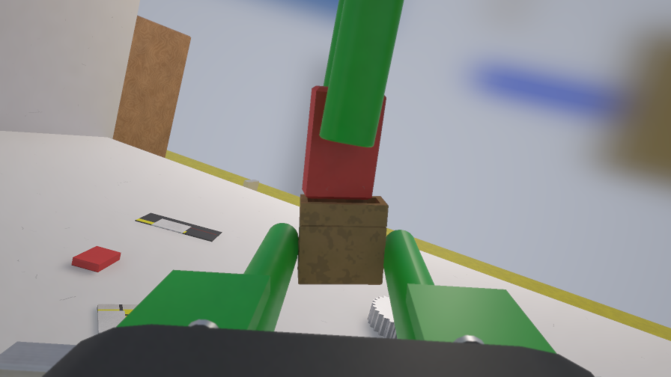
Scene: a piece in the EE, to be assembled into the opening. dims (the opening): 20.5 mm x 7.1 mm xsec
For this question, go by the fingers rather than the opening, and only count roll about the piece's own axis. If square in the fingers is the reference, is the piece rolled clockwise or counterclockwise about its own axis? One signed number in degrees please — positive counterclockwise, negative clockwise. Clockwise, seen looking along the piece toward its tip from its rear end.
9
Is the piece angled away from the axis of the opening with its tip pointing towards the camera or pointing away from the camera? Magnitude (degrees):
away, 5 degrees
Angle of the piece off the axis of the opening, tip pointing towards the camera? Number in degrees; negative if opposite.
-5
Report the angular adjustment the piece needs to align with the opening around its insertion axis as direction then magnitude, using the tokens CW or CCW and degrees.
CW 9
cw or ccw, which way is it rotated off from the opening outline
ccw
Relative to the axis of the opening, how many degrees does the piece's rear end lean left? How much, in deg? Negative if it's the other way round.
-4
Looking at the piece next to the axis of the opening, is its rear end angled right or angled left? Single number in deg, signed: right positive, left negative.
4
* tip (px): [336, 196]
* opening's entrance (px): [343, 199]
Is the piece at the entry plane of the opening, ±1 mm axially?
yes
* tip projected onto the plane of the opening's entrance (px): [336, 199]
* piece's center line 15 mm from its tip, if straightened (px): [339, 144]
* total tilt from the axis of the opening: 6 degrees
